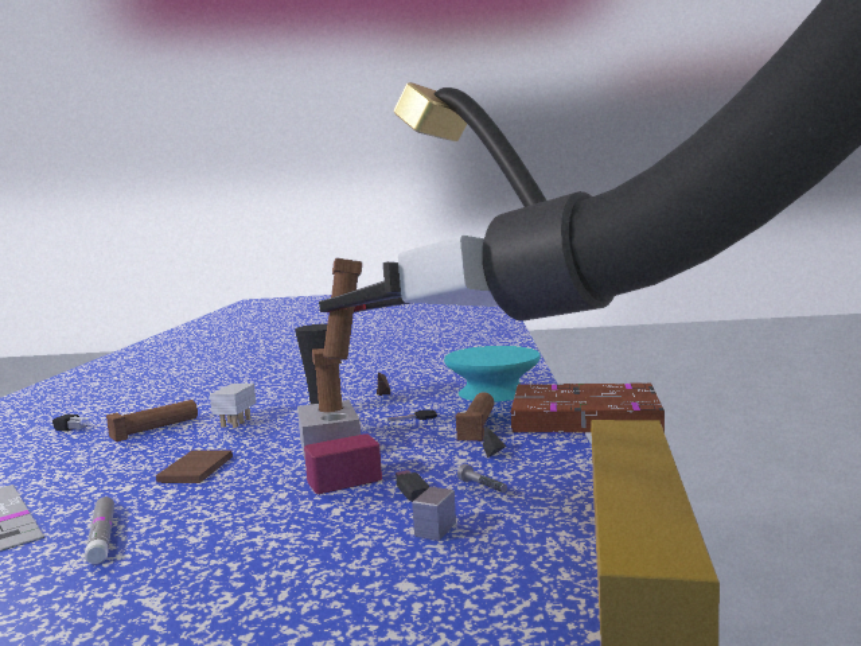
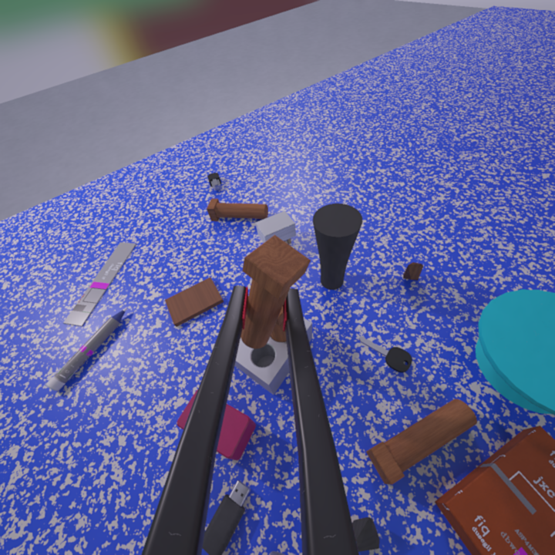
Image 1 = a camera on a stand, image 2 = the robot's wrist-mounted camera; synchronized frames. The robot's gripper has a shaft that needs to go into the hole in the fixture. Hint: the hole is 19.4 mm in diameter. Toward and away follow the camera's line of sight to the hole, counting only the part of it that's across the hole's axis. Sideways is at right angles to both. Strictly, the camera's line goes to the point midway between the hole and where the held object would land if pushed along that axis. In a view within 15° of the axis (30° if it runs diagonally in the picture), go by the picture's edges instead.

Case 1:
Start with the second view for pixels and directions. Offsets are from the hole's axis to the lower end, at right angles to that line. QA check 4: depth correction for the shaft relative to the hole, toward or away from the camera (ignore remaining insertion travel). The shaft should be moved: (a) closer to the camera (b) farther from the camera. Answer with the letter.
b

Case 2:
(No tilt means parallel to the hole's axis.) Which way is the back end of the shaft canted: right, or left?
It's canted right.

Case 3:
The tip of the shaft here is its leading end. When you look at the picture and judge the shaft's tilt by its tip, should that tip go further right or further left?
The tip should go further right.

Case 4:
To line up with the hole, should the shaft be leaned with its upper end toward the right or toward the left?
Its upper end should be leaned toward the left.
